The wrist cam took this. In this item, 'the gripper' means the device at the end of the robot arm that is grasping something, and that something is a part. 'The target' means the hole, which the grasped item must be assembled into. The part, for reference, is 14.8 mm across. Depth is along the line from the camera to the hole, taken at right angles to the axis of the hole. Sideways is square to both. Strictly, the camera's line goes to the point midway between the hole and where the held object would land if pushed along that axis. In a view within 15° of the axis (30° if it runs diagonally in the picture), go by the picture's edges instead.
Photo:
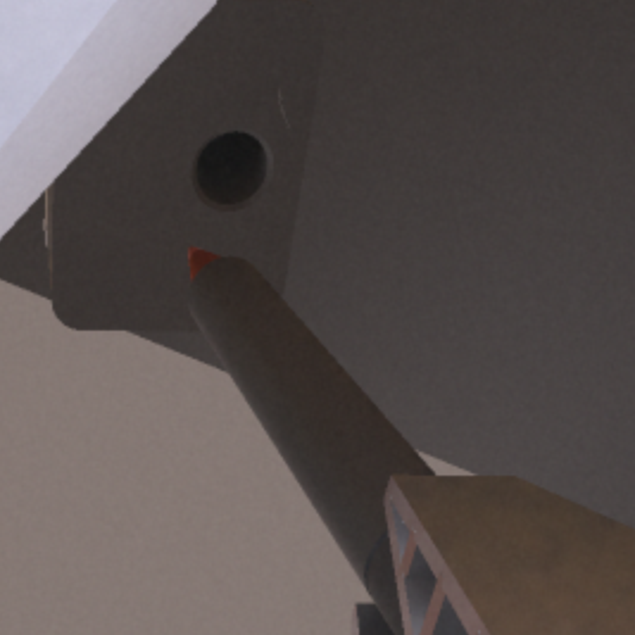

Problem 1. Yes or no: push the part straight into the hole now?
No. Tilt the part's rear end 7° left and 3° away from the camera, pivoting on its leading end. Shift the part 14 mm right and 7 mm towards the camera. Then push it straight in.

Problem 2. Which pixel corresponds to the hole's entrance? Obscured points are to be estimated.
x=232, y=170

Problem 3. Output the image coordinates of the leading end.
x=191, y=249

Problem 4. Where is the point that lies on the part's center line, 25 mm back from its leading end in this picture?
x=218, y=285

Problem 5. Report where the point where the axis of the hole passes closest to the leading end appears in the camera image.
x=241, y=191

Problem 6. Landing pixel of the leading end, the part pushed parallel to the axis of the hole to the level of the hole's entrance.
x=184, y=227

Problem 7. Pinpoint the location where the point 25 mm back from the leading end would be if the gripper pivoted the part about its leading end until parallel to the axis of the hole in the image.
x=207, y=298
